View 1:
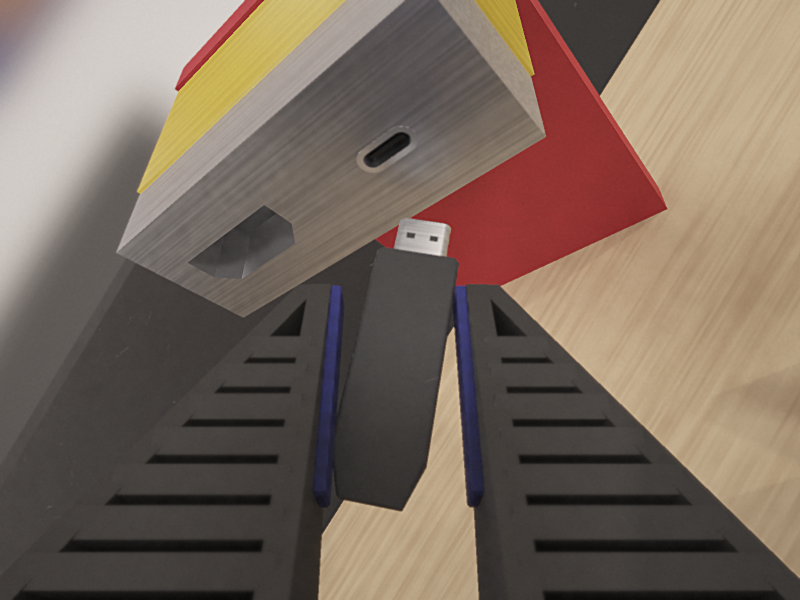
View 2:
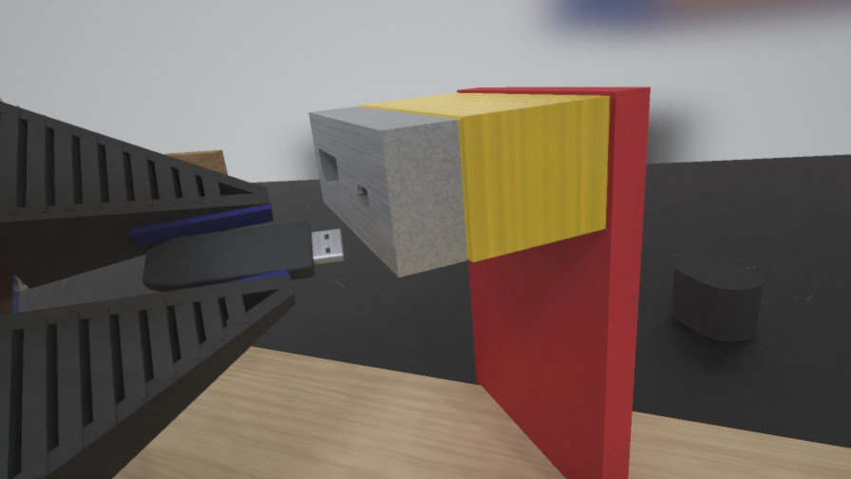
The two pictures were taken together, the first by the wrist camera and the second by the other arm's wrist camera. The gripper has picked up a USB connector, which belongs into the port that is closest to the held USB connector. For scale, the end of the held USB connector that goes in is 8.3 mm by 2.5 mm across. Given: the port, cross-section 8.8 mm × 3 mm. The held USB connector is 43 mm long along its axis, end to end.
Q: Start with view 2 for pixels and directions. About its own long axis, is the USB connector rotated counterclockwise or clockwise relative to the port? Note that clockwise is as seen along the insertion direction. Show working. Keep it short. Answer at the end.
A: Across its tip, its midline runs from (341, 229) to (344, 259)
Matched to the port, that would run from (342, 238) to (342, 250)
So it's rolled about 41° clockwise
Answer: Clockwise
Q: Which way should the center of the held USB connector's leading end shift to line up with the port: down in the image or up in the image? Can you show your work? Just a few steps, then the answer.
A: Tip at (342, 244), port at (362, 192)
Gap along the axis ≈ 5.9 mm
Pushed straight in, it lands at (366, 239)
Its miss has a component of 46.2 px down in the image
Scale that way ≈ 4.35 px/mm
Offset = 46.2 / 4.35 = 10.6 mm
Answer: Up
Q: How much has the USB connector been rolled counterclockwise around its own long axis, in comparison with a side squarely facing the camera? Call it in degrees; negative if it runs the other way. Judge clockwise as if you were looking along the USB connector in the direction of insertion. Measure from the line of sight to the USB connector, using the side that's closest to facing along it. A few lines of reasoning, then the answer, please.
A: Across its tip, its midline runs from (341, 229) to (344, 259)
Square to the camera, that would run from (340, 226) to (344, 261)
So it's rolled about 31° counterclockwise
Answer: 31
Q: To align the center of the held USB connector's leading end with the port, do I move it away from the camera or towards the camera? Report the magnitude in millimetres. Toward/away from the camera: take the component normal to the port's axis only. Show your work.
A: View 2: tip at (342, 244), port at (362, 192)
View 1: tip at (425, 224), port at (386, 150)
Let g be the gap along the axis, d the offset away from view 2's camera, and s the offset downward in view 2
s ≈ 10.6 mm
In view 2 it looks 6.8 mm out along the axis: 0.97 g + 0.24 d - 0.01 s = 6.8
In view 1 it looks 6.5 mm across the axis (right is positive): -0.51 d + 0.86 s = 6.5
Solving: g = 5.9 mm, d = 5.1 mm
Answer: 5.1 mm towards
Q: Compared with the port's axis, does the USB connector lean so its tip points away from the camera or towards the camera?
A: Towards
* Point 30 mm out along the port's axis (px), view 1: (383, 313)
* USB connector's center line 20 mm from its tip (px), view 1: (403, 337)
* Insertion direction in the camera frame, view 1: [0.00, -0.80, 0.60]
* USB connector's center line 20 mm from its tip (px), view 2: (254, 255)
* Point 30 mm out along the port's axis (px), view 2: (221, 218)
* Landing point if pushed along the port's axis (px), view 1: (424, 198)
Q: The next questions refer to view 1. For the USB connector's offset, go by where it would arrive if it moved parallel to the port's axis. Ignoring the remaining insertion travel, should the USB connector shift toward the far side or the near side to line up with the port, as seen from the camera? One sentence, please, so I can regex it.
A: It should shift toward the near side.
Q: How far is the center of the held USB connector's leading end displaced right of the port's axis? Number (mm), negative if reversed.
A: 5.9
